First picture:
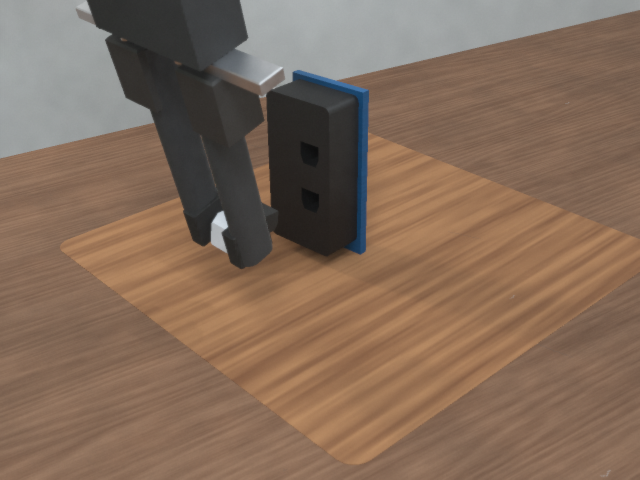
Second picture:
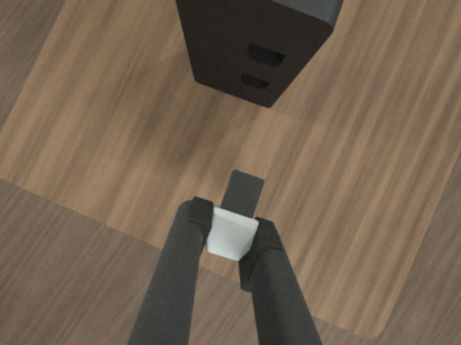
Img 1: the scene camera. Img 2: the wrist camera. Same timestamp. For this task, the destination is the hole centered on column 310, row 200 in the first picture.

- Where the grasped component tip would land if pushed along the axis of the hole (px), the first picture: (323,189)
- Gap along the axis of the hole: 42 mm
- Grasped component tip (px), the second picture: (247,175)
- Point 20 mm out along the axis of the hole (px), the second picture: (240,122)
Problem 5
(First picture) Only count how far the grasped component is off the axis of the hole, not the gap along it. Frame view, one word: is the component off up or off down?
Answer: up
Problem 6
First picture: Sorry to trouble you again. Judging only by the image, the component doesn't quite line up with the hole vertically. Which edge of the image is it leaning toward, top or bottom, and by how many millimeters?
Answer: Top, 2 mm
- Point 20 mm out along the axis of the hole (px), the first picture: (285,213)
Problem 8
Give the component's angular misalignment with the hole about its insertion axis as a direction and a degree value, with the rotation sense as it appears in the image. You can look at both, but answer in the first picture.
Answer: clockwise 4.5 deg
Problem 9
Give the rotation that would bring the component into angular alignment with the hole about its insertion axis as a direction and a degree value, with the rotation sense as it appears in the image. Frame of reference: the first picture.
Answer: anticlockwise 4.5 deg
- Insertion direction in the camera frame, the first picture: [0.67, -0.38, 0.64]
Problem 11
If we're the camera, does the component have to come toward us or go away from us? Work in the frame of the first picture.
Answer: away from us
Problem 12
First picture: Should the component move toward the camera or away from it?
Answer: away
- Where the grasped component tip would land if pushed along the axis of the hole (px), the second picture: (279,82)
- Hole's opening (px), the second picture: (254,82)
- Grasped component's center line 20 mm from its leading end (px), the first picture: (241,229)
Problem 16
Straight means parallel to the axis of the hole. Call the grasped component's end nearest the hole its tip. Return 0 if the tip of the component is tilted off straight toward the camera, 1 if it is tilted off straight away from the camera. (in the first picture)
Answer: 1
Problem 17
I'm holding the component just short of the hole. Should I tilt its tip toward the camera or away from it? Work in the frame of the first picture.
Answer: Toward the camera.
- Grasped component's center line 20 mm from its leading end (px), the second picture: (232,219)
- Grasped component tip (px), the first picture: (269,216)
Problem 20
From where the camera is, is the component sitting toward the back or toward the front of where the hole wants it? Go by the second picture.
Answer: front
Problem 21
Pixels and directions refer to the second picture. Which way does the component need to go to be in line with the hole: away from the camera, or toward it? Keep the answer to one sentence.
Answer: It needs to go away from the camera.
